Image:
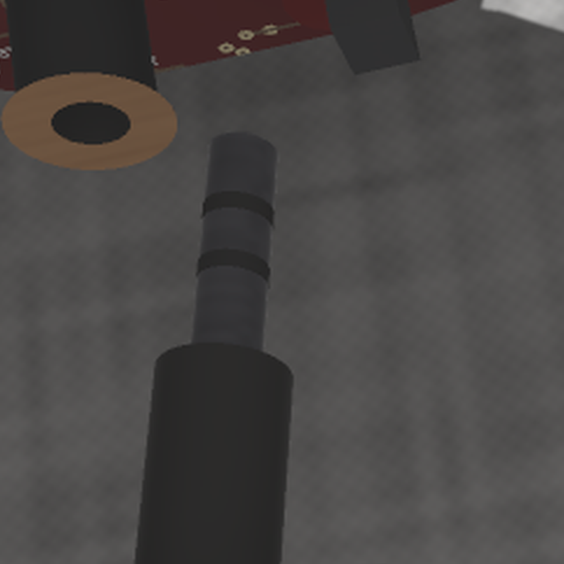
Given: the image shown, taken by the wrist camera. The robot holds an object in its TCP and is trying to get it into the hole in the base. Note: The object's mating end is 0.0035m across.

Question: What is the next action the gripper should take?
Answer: Swing the object's back end 11.1° right, pivoting on its tip. Shift the object 0.75 cm left and 0.25 cm farther from the camera. Then push it straight in.
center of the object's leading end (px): [244, 143]
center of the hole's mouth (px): [91, 123]
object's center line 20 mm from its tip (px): [215, 481]
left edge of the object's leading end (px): [220, 140]
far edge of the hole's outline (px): [95, 144]
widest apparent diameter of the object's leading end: 49 px
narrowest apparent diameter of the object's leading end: 26 px
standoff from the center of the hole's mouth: 0.35 cm
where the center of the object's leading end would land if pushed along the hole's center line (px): [235, 90]
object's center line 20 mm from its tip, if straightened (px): [298, 476]
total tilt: 11.1°
